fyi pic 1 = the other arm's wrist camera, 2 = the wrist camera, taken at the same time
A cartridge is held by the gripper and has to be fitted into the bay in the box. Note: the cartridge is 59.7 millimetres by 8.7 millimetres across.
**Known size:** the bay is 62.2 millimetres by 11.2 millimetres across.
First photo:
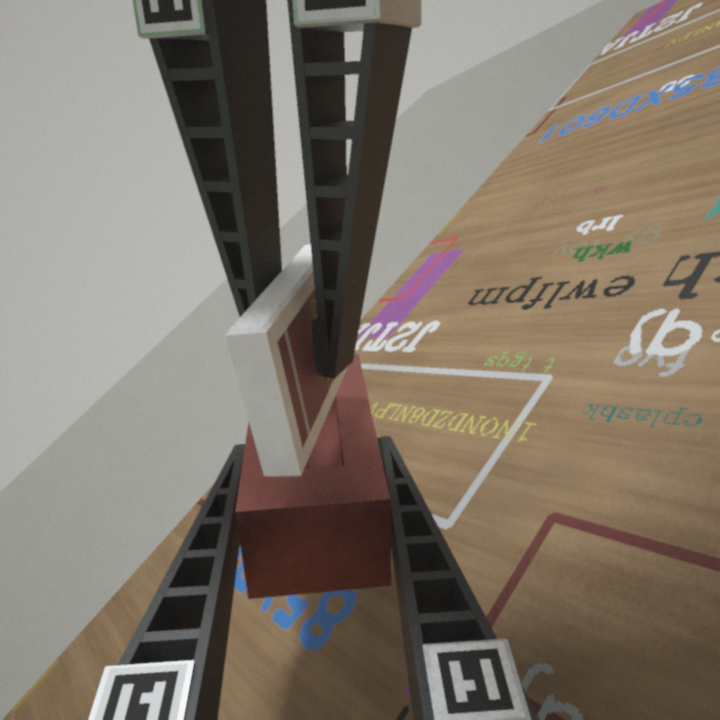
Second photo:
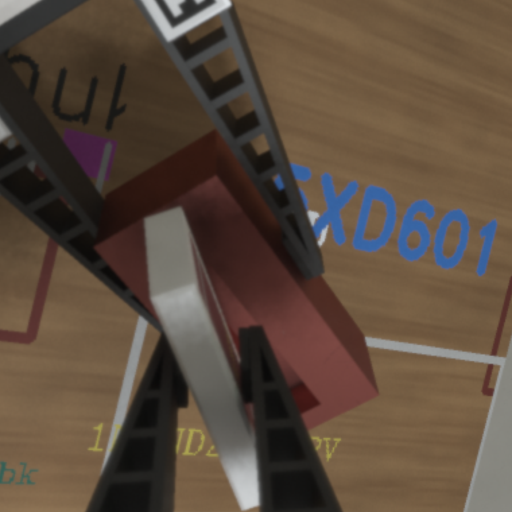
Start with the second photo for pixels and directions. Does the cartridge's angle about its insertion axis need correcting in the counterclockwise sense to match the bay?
Yes.
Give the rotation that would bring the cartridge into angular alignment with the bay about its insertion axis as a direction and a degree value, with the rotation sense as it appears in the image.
anticlockwise 16 deg
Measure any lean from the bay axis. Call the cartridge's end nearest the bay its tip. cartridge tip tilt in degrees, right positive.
-6
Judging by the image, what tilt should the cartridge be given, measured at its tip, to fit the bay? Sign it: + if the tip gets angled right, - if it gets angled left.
6°
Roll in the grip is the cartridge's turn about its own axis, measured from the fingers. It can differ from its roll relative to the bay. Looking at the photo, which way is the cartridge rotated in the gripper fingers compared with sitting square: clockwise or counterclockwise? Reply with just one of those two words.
counterclockwise
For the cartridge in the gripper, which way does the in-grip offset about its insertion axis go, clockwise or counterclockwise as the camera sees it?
counterclockwise
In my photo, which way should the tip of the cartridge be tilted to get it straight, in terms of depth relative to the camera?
Toward the camera
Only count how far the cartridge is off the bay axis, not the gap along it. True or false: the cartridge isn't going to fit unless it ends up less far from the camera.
False
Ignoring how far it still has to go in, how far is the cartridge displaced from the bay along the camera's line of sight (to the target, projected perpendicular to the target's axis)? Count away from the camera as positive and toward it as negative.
-18 mm
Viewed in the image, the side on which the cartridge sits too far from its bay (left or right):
Left
